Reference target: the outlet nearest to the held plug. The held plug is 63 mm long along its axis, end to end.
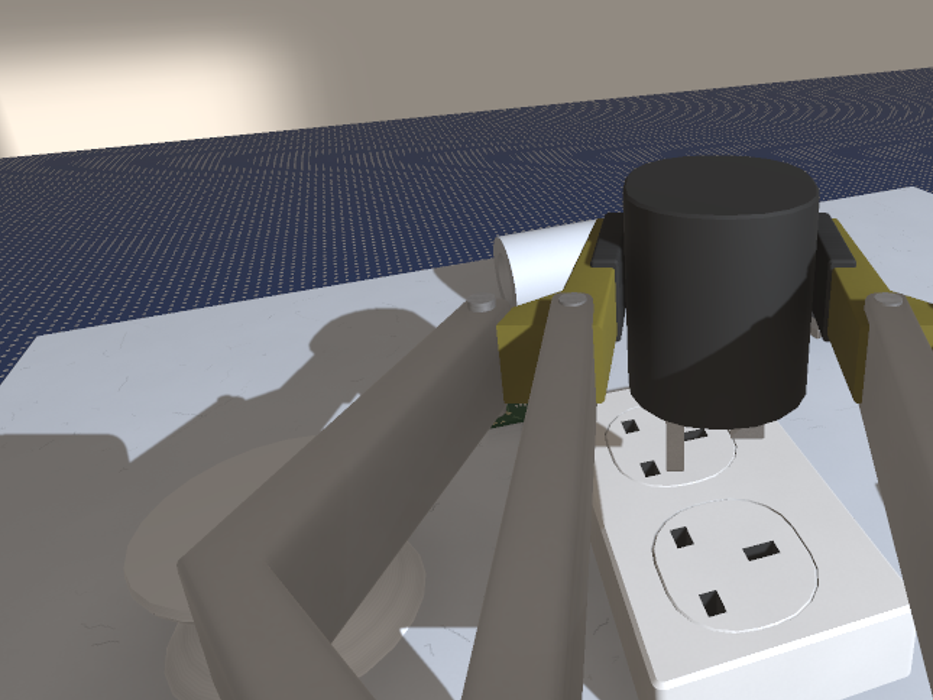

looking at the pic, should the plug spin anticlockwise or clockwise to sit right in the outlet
anticlockwise

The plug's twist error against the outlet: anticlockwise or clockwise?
The twist error is clockwise.

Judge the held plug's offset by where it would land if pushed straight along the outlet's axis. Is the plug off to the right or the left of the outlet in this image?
The left

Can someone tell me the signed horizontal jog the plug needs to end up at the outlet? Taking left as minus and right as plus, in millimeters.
+4.3 mm

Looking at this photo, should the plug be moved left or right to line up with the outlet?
It should be moved right.

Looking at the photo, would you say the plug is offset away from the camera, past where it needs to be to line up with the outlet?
Yes

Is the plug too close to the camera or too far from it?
Too far

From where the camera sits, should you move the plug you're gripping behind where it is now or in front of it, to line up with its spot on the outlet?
In front
